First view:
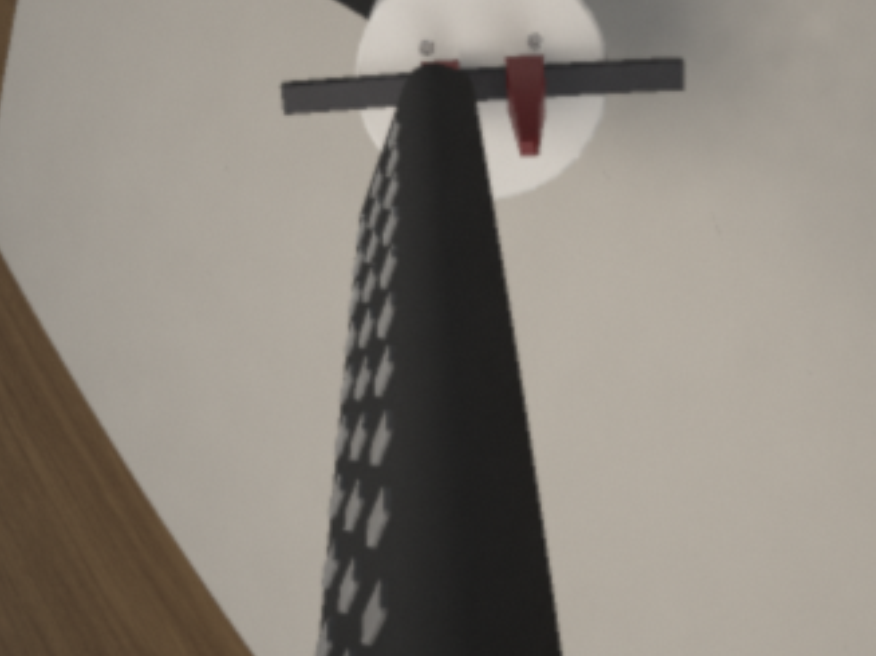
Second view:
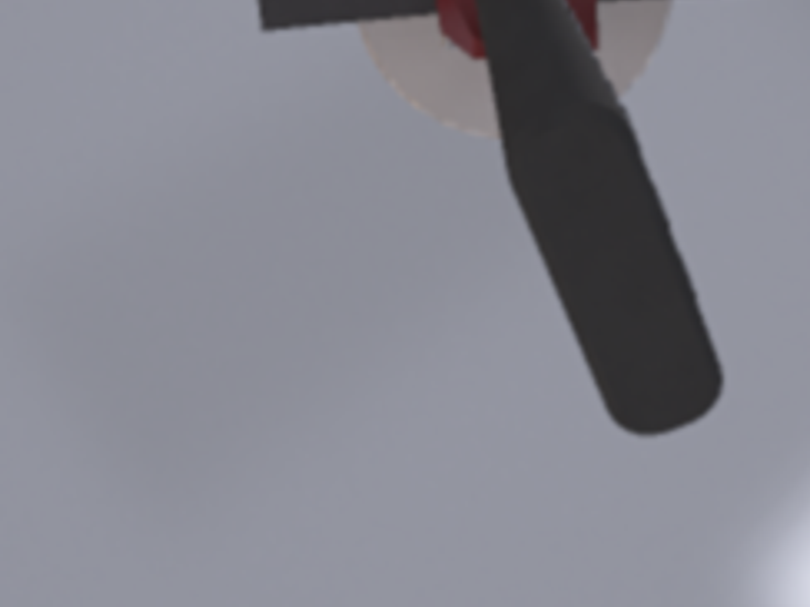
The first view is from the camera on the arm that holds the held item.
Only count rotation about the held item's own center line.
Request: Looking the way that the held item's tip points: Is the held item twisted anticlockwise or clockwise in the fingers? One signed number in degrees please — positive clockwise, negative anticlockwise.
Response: 18
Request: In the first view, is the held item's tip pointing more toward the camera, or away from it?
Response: away
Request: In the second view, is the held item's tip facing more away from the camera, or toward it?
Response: toward
